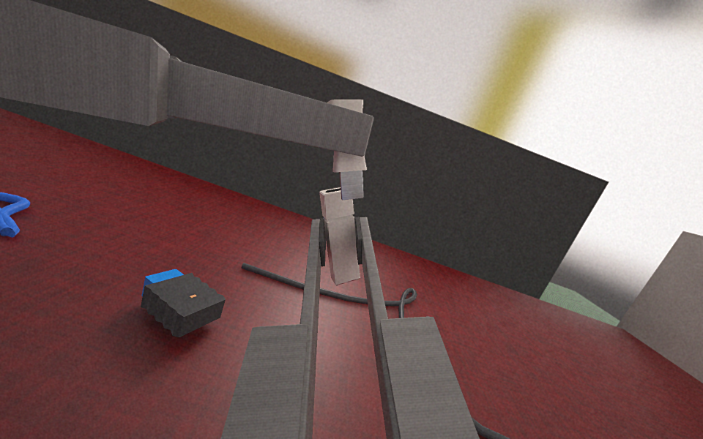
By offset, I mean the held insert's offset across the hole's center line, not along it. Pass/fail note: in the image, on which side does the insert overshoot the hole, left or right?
Right

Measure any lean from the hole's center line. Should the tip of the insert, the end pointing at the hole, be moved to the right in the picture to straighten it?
Yes

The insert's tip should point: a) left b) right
b

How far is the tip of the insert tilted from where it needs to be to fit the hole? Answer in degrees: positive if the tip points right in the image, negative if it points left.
-2°

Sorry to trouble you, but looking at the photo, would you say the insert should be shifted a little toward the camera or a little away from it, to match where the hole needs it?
away

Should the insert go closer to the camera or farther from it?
Farther

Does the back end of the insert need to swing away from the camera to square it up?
No

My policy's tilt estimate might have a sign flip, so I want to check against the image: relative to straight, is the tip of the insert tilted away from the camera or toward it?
The tip is tilted toward the camera.
